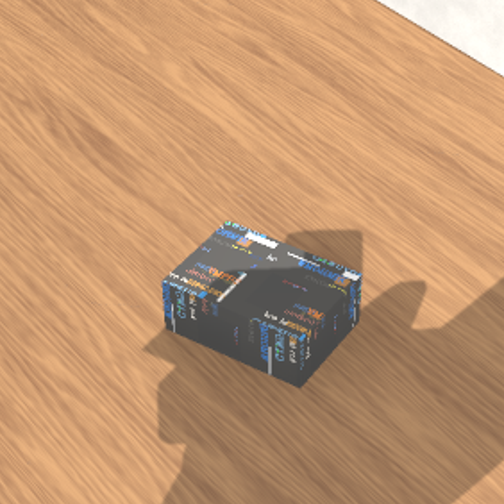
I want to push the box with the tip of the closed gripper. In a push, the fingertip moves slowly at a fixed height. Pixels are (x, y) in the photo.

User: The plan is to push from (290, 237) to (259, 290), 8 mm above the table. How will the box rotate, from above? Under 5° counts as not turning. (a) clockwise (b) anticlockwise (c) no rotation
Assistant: b
